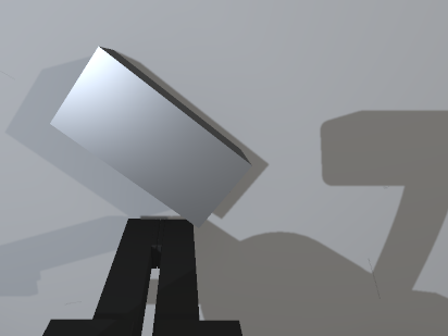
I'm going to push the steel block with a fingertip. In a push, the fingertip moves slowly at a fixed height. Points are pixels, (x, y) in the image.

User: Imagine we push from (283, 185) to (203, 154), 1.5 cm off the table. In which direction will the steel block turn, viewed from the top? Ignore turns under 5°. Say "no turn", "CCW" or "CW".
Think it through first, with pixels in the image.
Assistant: In the image, it goes mostly left.
The center of mass is at (155, 137).
The push's line passes through the center of mass.
Pushing left, through the center of mass, slides it with almost no turn.
Answer: no turn
